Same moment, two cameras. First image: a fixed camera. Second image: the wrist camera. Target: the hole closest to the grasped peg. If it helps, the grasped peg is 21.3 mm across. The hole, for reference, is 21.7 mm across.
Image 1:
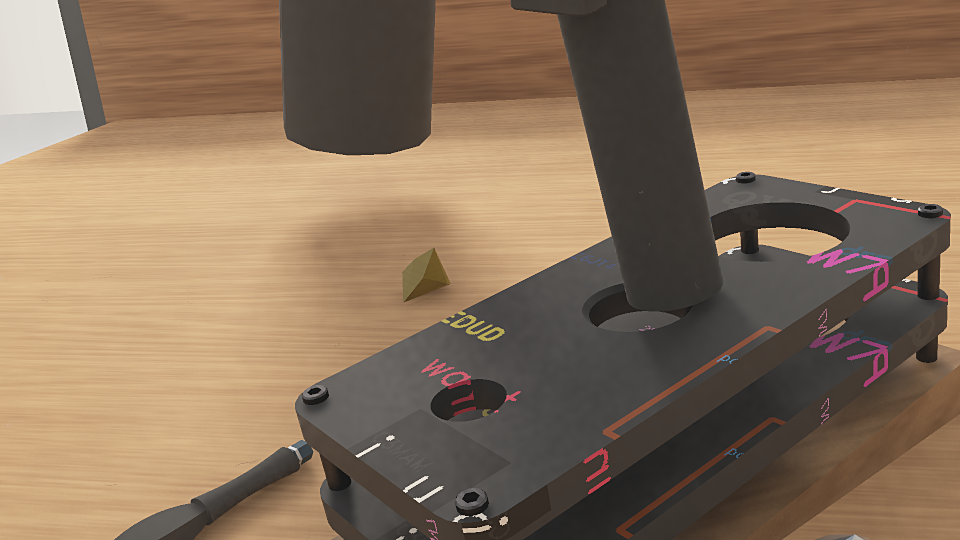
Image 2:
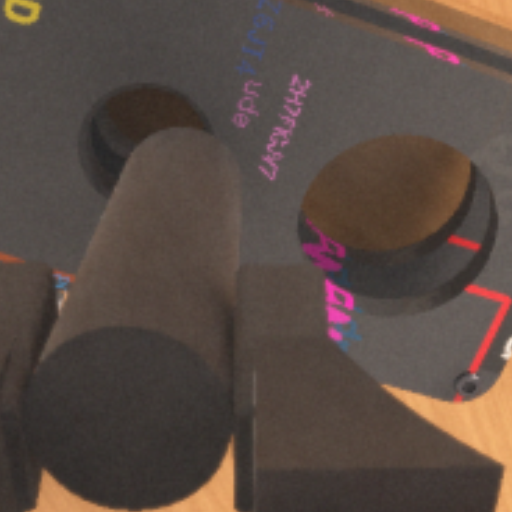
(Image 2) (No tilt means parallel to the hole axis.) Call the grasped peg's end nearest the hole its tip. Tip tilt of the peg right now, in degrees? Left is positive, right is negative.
-2°
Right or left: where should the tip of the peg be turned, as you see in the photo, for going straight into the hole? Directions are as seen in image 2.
left
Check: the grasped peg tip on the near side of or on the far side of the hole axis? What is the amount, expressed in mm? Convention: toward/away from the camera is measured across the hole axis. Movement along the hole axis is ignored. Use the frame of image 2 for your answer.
5.0 mm to the far side
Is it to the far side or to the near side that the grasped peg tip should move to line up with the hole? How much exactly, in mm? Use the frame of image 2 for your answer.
5.0 mm to the near side
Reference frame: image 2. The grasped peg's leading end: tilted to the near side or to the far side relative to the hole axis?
Far side
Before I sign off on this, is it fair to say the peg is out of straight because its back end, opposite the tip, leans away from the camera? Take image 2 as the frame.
No
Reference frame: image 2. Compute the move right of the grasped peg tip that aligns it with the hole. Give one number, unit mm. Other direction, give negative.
-7.5
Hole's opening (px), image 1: [637, 305]
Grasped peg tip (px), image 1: [674, 289]
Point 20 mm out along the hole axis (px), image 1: [627, 221]
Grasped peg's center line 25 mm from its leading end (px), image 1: [650, 184]
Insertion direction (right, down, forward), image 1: [0.17, 0.90, 0.40]
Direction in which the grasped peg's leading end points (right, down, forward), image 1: [0.27, 0.90, 0.33]
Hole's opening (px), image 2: [146, 148]
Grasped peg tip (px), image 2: [182, 185]
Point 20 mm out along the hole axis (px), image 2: [135, 192]
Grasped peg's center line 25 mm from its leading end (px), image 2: [172, 228]
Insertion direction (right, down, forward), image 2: [-0.07, -0.42, 0.90]
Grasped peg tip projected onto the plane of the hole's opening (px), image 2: [182, 182]
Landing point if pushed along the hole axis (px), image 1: [675, 295]
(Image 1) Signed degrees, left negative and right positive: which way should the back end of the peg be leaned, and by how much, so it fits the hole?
+7°
